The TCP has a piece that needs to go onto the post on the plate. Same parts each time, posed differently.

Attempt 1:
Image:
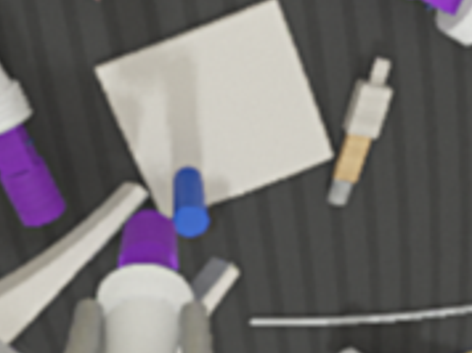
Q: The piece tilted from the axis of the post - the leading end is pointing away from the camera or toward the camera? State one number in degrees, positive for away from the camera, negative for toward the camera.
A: 0
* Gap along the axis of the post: 2 mm

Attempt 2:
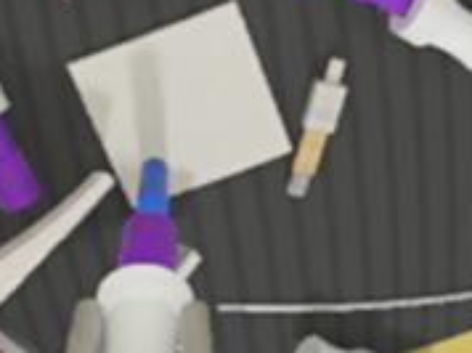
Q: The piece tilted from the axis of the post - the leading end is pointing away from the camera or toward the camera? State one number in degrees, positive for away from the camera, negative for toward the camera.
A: 0
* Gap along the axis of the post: 19 mm

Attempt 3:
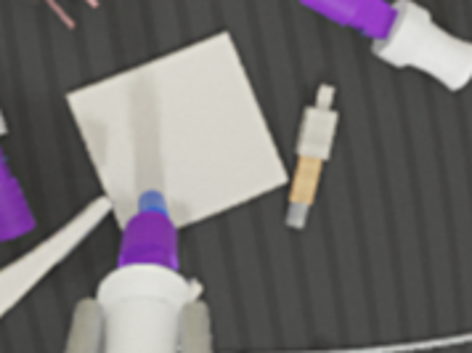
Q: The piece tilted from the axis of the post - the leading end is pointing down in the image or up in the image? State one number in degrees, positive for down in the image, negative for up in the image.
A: -16
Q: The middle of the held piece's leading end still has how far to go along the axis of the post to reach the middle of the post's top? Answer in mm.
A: Can't tell exactly when looking along the axis: probably 11 to 34 mm. A look from the side would help.

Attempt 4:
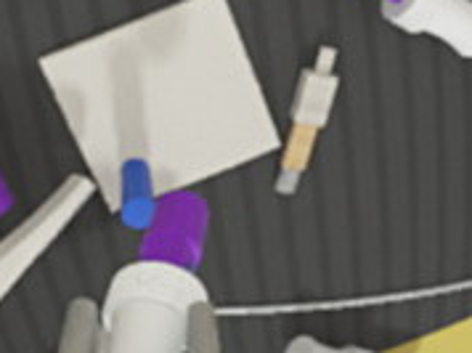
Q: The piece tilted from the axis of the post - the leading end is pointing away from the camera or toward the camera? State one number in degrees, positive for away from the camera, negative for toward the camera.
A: -7
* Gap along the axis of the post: 4 mm

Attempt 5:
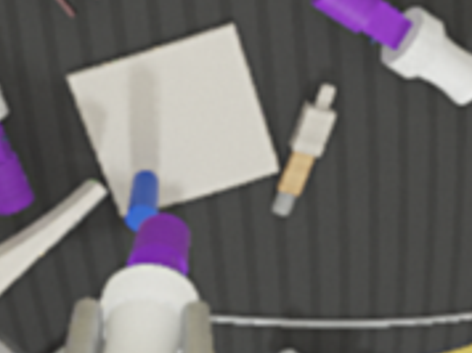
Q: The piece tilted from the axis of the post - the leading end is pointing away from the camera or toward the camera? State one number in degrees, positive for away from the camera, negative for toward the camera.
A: 1
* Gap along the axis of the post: 25 mm
